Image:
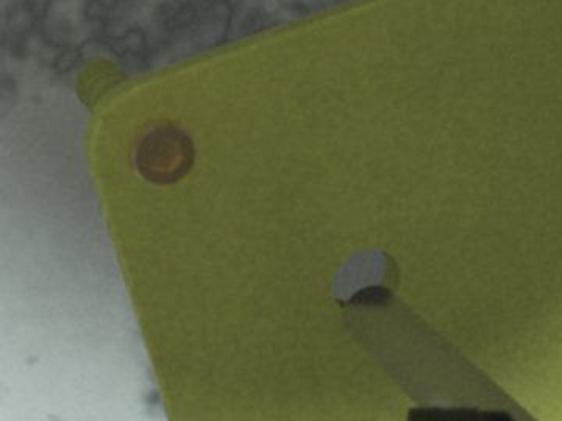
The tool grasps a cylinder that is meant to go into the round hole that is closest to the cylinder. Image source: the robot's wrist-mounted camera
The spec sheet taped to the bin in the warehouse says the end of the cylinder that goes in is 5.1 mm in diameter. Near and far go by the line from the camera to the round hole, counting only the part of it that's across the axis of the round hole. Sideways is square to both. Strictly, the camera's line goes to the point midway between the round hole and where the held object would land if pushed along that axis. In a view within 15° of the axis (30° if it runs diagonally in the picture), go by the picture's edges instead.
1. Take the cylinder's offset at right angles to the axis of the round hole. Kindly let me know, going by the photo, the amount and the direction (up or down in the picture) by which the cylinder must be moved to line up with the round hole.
Up, 1.6 mm
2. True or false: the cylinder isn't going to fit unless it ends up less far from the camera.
True
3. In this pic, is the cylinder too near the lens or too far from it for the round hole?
Too far
